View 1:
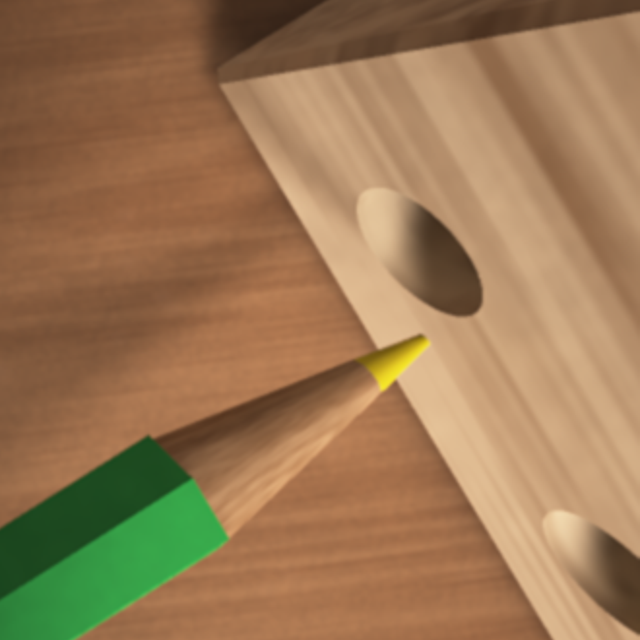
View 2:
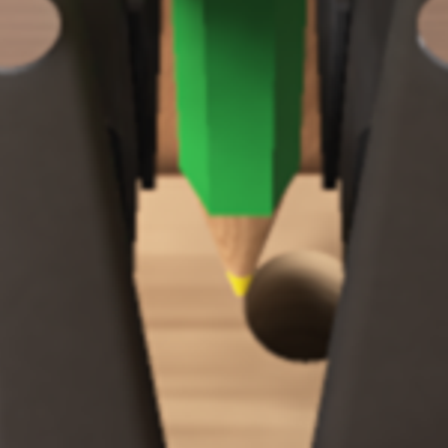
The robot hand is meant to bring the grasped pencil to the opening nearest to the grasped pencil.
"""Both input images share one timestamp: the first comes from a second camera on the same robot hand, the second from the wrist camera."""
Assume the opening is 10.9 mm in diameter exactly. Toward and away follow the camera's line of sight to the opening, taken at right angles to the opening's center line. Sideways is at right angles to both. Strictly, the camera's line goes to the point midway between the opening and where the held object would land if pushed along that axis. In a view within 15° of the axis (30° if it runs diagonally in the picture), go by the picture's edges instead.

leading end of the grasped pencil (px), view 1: (424, 339)
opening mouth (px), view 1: (416, 252)
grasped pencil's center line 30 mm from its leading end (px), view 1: (73, 561)
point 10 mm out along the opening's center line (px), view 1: (300, 325)
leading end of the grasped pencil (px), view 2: (240, 290)
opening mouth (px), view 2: (304, 305)
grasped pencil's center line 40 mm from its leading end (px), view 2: (239, 29)
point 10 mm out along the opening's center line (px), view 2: (306, 250)
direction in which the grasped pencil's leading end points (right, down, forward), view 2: [0.00, 0.69, 0.73]
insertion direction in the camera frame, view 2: [0.01, 0.70, 0.72]
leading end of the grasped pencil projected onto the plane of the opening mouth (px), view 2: (240, 305)
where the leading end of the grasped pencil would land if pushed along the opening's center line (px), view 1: (456, 319)
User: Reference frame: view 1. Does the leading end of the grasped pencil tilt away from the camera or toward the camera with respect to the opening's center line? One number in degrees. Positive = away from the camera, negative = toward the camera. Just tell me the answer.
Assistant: 1
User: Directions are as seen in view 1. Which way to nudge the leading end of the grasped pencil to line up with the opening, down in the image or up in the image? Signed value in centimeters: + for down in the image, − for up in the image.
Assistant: -0.5
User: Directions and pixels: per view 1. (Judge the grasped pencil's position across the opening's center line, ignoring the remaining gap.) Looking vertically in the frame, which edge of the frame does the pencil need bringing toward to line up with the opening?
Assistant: The top edge
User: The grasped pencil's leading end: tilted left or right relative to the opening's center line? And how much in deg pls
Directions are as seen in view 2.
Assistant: 0°
